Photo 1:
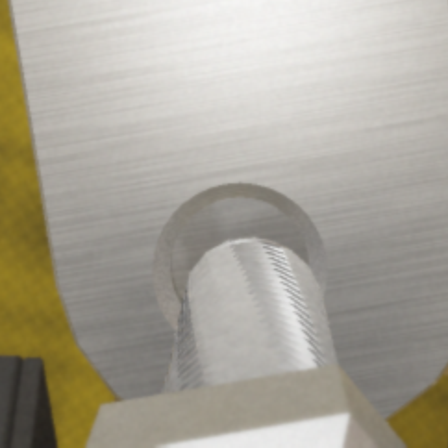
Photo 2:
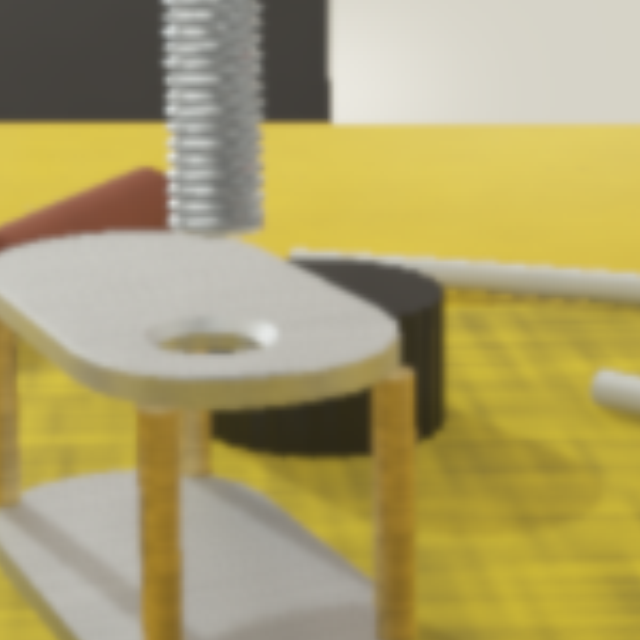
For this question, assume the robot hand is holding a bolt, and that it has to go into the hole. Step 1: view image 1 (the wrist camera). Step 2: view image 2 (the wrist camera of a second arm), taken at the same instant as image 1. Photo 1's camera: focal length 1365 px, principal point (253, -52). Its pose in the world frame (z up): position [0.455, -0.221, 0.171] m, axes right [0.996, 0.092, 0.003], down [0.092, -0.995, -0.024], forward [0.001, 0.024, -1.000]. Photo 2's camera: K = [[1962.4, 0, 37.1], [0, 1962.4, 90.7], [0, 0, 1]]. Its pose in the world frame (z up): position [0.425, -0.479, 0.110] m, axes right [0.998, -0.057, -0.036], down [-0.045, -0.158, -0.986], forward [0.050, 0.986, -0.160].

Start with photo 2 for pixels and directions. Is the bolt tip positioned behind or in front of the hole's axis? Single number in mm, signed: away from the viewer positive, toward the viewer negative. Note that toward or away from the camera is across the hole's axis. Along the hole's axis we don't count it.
0
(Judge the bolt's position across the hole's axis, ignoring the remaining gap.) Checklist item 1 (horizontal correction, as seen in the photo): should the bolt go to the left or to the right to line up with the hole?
Left
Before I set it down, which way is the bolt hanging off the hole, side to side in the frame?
Right
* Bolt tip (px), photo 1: (252, 305)
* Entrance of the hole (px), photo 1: (239, 270)
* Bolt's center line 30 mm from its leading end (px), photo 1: (253, 420)
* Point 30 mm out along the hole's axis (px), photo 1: (236, 359)
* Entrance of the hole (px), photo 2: (210, 334)
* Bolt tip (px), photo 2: (217, 227)
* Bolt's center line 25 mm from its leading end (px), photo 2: (212, 23)
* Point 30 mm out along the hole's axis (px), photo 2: (204, 92)
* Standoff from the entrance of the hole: 13 mm
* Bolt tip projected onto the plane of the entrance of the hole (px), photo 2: (219, 334)
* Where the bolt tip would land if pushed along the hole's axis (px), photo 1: (251, 271)
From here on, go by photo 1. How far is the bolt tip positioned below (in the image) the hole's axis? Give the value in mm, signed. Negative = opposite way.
0
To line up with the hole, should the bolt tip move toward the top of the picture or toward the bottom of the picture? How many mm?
0 mm
